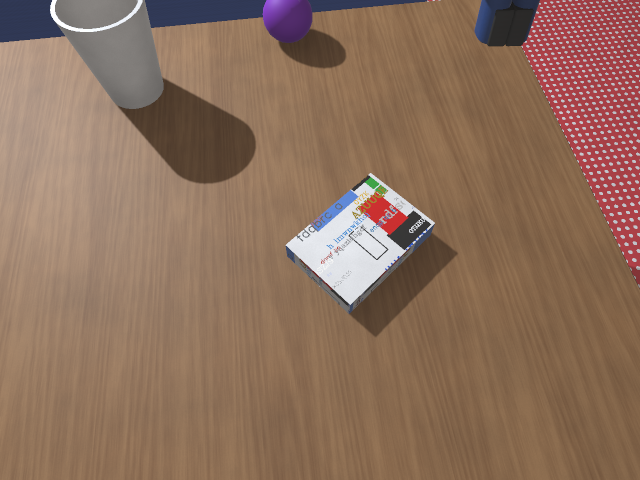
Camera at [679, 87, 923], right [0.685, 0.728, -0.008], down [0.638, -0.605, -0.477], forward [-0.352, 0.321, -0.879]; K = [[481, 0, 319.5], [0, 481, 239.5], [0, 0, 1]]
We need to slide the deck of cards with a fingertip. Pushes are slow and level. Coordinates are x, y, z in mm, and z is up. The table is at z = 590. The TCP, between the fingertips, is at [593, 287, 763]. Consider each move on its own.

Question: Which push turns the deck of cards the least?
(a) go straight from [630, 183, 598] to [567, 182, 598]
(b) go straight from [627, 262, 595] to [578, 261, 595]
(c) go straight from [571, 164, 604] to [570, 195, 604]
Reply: (c)

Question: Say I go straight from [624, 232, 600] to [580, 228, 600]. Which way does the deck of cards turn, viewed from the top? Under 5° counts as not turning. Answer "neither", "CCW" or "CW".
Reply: neither

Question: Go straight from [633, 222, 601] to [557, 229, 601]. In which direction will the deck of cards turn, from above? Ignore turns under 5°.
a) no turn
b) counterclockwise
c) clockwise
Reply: a

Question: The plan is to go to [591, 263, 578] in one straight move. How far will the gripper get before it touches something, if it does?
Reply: About 155 mm

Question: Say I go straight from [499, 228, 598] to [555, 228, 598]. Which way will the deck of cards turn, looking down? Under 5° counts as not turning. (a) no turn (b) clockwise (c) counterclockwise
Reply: a
